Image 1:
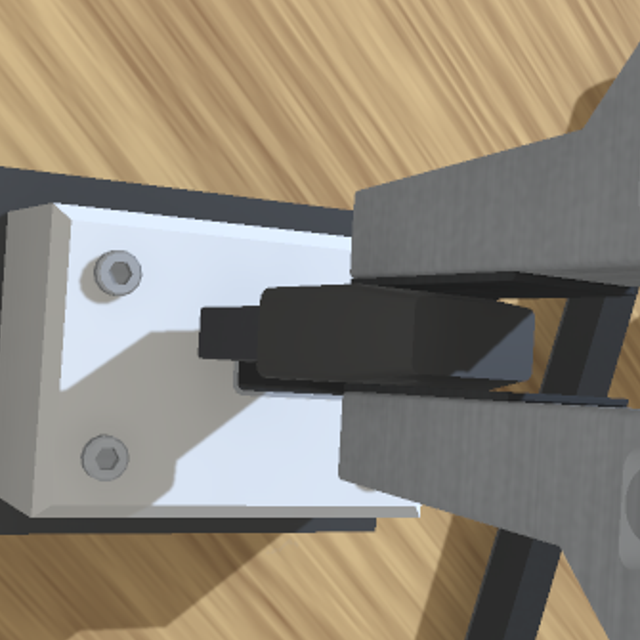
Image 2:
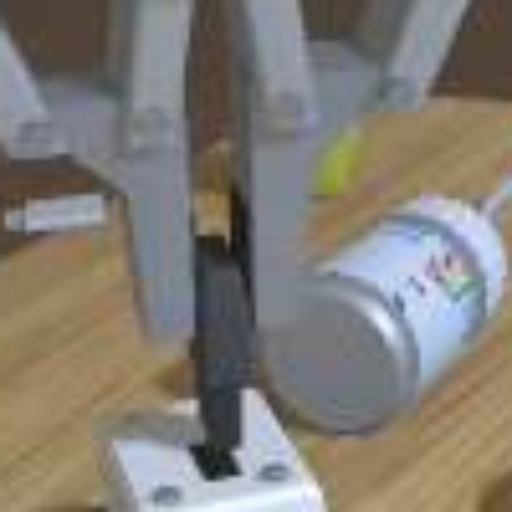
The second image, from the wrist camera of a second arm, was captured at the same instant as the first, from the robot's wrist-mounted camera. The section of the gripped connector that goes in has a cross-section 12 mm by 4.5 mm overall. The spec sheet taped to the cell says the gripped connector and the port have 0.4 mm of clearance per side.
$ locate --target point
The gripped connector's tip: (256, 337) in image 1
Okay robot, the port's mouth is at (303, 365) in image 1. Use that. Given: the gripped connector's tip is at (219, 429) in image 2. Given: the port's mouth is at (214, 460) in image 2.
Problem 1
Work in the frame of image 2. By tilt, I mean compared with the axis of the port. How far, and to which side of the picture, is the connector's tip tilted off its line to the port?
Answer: 4° to the left
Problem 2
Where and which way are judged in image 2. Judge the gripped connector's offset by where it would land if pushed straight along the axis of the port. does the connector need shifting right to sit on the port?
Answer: no
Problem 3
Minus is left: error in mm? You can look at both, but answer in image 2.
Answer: 1 mm
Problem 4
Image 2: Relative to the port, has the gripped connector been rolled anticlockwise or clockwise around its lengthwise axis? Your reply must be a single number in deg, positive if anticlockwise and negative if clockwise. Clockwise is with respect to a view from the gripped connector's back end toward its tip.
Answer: 0
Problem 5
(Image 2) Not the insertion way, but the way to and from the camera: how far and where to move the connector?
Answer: 6 mm closer to the camera
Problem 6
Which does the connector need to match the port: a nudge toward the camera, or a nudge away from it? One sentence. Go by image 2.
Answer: It needs a nudge toward the camera.
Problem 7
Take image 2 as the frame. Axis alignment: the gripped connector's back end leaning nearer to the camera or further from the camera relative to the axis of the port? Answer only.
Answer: Nearer
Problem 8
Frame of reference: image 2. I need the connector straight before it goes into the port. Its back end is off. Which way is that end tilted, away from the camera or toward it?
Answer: Toward the camera.
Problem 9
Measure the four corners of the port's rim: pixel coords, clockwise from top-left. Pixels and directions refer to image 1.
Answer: (240, 332), (366, 341), (361, 396), (236, 390)
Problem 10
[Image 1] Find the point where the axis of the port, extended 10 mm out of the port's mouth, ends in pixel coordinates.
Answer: (350, 371)
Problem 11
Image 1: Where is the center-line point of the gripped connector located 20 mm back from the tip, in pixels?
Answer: (391, 338)
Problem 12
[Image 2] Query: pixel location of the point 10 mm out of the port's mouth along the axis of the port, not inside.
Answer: (207, 398)
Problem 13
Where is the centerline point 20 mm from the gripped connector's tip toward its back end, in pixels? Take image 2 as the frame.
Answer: (214, 314)
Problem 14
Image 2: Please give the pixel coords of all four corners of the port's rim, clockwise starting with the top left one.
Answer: (188, 446), (221, 439), (242, 474), (206, 481)
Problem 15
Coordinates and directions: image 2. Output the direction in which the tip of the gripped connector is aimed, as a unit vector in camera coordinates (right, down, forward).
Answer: [0.04, 0.85, 0.53]
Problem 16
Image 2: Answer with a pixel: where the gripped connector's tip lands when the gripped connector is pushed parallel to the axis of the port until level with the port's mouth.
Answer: (220, 441)
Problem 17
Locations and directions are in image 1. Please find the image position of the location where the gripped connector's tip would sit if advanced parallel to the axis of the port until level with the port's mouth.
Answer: (248, 336)
